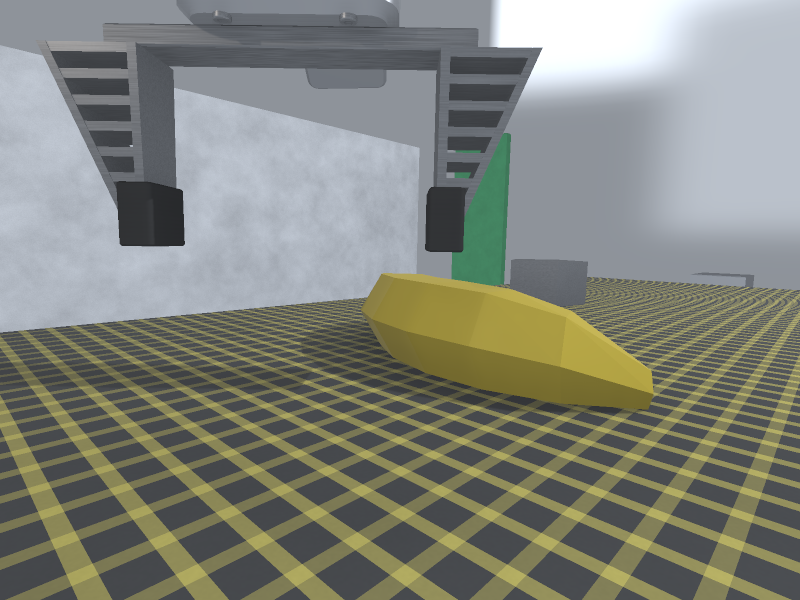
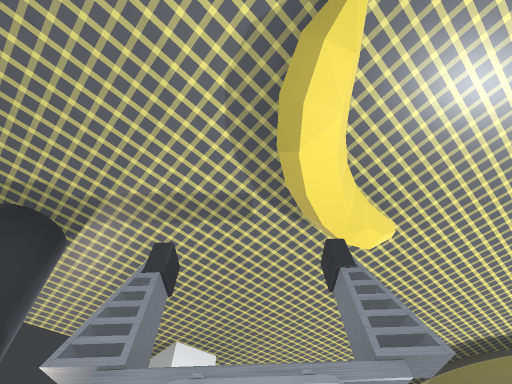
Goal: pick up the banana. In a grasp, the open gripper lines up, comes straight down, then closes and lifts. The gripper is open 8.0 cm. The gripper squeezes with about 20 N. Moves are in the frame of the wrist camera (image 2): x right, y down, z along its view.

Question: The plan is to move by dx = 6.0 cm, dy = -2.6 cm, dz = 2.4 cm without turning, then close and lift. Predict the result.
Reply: It's held firmly, and lifts cleanly.

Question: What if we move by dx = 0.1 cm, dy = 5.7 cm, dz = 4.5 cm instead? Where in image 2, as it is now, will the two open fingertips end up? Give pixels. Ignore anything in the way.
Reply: (198, 316) and (307, 313)

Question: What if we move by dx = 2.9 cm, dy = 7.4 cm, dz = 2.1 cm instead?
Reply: (234, 363) and (359, 359)

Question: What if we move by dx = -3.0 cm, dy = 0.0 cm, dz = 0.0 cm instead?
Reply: (122, 255) and (268, 251)

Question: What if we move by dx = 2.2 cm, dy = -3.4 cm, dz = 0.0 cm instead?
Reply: (218, 193) and (362, 190)
